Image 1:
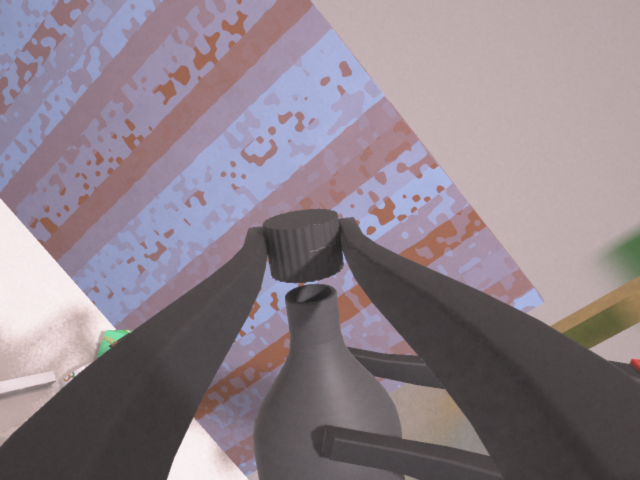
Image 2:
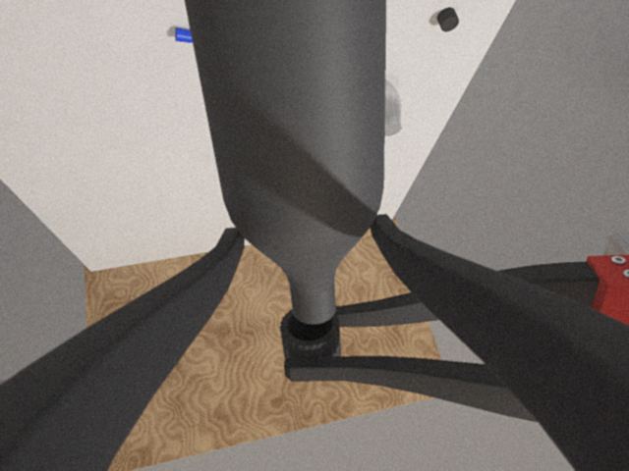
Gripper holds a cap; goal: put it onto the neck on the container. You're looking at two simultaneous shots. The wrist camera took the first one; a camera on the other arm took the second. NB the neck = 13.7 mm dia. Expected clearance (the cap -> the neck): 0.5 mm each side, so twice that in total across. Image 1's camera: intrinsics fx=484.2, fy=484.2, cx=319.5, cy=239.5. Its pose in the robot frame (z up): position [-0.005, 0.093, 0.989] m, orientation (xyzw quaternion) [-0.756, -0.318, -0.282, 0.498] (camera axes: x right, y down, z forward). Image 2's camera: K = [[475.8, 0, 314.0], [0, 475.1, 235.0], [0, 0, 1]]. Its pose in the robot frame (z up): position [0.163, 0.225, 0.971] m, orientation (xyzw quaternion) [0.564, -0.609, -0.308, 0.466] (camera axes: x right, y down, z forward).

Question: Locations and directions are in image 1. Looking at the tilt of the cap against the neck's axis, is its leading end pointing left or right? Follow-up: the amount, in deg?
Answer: 1° right
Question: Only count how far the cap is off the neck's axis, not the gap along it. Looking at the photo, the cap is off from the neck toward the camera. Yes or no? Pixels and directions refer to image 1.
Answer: No
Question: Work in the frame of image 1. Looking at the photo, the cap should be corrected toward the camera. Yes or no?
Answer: Yes
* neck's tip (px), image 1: (310, 293)
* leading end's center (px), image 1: (307, 269)
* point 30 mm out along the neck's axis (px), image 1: (297, 179)
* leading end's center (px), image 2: (309, 323)
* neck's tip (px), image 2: (314, 309)
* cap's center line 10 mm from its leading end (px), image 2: (311, 345)
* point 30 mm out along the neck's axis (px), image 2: (320, 374)
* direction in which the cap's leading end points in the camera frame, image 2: [-0.07, -0.83, -0.56]
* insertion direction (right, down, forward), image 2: [-0.07, -0.84, -0.54]
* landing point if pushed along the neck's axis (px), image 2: (308, 309)
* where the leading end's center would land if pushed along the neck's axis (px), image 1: (310, 290)
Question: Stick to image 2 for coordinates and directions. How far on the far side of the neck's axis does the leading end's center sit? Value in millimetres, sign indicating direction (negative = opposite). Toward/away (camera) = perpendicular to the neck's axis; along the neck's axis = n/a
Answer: 0
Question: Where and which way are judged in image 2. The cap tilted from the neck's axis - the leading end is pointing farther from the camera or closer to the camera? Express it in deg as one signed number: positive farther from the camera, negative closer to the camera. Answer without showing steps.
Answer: -1
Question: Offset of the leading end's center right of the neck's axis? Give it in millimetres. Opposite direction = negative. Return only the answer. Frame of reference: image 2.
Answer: -2
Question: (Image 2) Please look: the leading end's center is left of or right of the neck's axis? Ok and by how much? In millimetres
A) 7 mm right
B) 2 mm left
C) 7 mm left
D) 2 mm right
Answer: B
